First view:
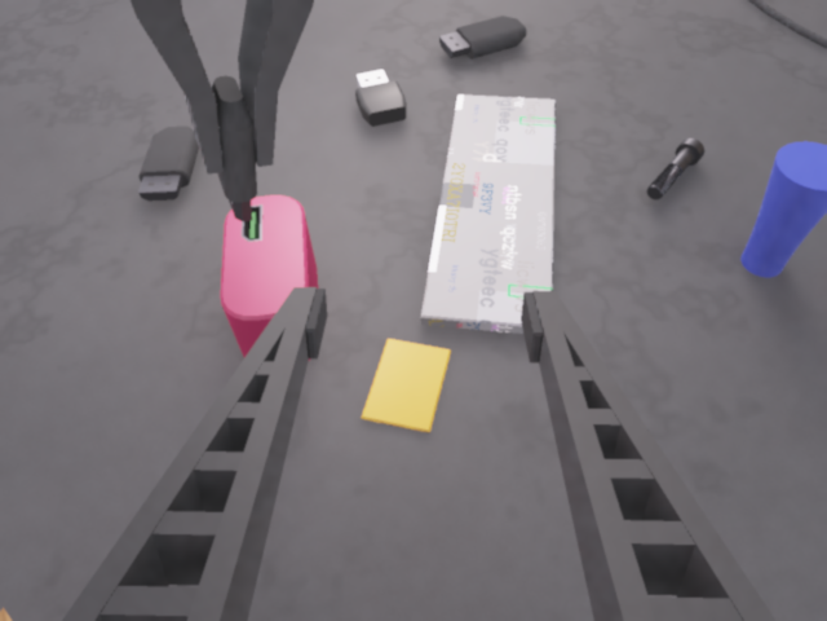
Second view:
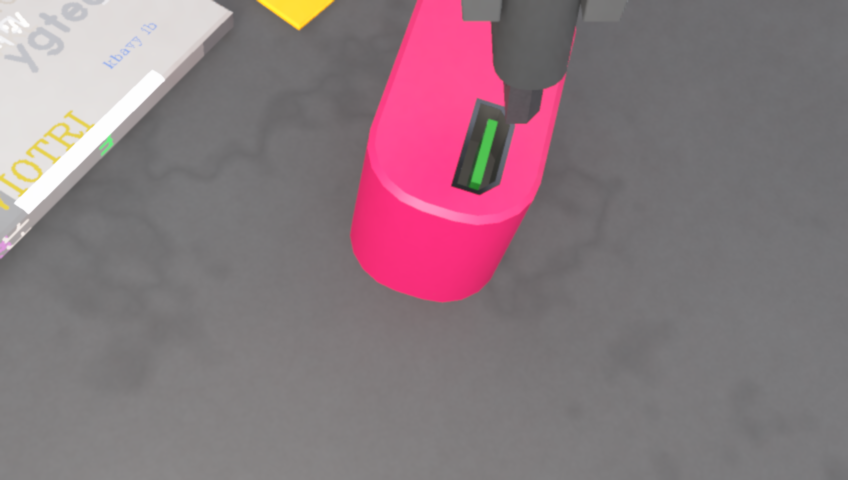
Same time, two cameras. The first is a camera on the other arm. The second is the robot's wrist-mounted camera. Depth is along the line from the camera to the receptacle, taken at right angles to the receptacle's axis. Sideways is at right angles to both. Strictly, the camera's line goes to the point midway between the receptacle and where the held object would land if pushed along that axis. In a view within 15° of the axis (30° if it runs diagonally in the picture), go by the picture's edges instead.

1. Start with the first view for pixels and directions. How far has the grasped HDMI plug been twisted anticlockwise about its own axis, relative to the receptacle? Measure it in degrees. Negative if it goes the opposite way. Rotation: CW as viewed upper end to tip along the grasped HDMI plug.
15
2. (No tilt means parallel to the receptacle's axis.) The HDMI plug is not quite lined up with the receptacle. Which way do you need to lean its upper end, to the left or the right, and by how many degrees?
To the left, 10°
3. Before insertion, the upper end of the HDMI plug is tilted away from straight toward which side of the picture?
Right
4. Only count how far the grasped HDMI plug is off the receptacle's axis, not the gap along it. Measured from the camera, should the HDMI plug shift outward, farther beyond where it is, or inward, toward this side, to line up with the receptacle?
Outward
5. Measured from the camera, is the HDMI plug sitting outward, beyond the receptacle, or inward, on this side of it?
Inward
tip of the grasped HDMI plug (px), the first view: (238, 206)
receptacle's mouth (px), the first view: (252, 223)
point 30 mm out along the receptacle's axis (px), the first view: (226, 143)
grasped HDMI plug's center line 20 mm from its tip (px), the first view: (233, 149)
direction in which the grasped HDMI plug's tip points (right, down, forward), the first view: [-0.13, 0.64, 0.76]
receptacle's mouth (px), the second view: (486, 147)
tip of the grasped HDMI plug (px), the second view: (520, 82)
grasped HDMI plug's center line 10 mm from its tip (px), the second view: (527, 28)
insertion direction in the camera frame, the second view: [-0.17, 0.47, 0.87]
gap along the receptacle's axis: 10.7 mm
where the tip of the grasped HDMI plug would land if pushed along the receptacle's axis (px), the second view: (500, 129)
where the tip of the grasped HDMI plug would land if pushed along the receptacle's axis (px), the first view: (247, 232)
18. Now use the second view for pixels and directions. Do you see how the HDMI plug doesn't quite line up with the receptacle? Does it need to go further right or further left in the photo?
It needs to go further left.
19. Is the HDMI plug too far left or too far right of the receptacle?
right
